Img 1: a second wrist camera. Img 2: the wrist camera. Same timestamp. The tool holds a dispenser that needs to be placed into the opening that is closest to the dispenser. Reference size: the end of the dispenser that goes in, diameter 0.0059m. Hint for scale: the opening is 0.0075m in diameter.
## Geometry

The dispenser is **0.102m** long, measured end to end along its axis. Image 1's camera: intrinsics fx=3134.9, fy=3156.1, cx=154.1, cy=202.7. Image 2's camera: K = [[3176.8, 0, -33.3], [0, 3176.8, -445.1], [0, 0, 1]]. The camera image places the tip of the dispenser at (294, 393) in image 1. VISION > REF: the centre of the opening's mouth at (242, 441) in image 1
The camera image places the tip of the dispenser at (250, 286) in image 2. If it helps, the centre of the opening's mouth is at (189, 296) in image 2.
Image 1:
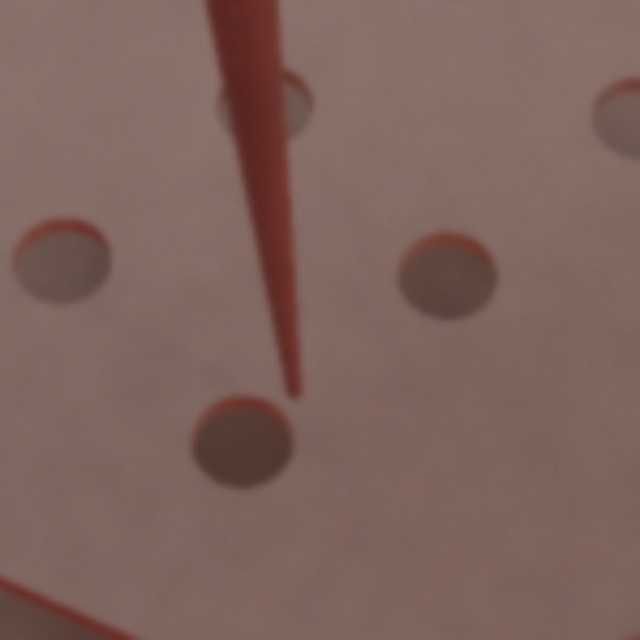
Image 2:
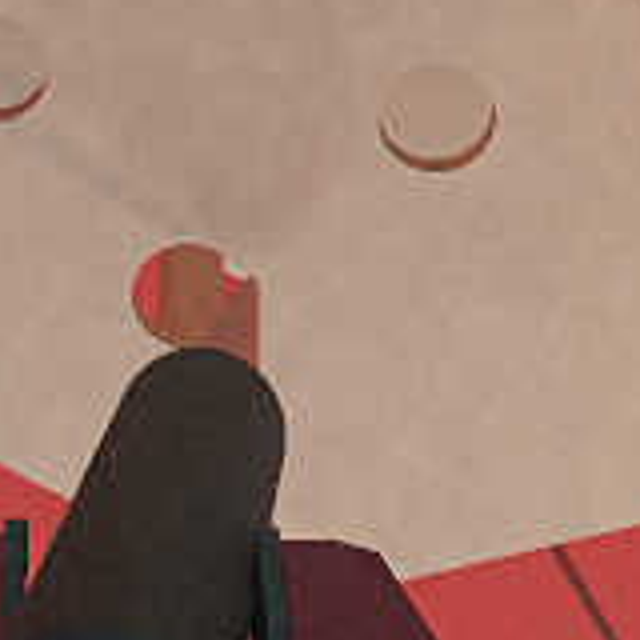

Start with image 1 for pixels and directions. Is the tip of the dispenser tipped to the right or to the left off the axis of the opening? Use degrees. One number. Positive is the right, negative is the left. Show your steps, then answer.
Tip at (294, 393)
30 mm back along its center line: (251, 69)
If it were straight, that would be at (289, 172)
The difference has a component of 33.7 px to the left
At about 15.43 px/mm, that's 33.7 / 15.43 = 2.2 mm
Its back end leans asin(2.2 / 30) = 4° that way, so its tip points to the right
Final answer: +4

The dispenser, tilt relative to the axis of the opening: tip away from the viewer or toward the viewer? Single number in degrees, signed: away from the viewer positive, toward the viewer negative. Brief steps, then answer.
Tip at (294, 393)
30 mm back along its center line: (251, 69)
If it were straight, that would be at (289, 172)
The difference has a component of 117.0 px away from the viewer
At about 13.07 px/mm, that's 117.0 / 13.07 = 9.0 mm
Its back end leans asin(9.0 / 30) = 17° that way, so its tip points toward the viewer
Final answer: -17

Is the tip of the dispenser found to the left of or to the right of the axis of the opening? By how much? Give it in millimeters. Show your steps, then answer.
Tip at (294, 393), opening at (242, 441)
Gap along the axis ≈ 2.8 mm
Pushed straight in, it lands at (295, 411)
Its miss has a component of 54.1 px to the right
Scale that way ≈ 13.77 px/mm
Offset = 54.1 / 13.77 = 3.9 mm
Final answer: right, 3.9 mm

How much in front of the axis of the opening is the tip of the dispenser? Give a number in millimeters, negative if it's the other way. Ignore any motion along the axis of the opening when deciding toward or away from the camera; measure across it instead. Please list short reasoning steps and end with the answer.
Image 1: tip at (294, 393), opening at (242, 441)
Image 2: tip at (250, 286), opening at (189, 296)
Let g be the gap along the axis, d the offset away from image 1's camera, and s the offset to the right in image 1
s ≈ 3.9 mm
In image 1 it looks 3.2 mm out along the axis: 0.45 g + 0.89 d - 0.02 s = 3.2
In image 2 it looks -0.8 mm out along the axis: 0.44 g - 0.9 d + 0.01 s = -0.8
Solving: g = 2.8 mm, d = 2.3 mm
Final answer: -2.3
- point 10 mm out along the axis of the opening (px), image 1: (238, 376)
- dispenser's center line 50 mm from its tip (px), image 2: (197, 444)
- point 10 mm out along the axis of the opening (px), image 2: (188, 369)
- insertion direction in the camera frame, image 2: [0.07, -0.23, 0.97]
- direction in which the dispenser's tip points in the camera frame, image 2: [0.14, 0.07, 0.99]
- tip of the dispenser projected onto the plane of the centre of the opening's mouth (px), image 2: (249, 266)
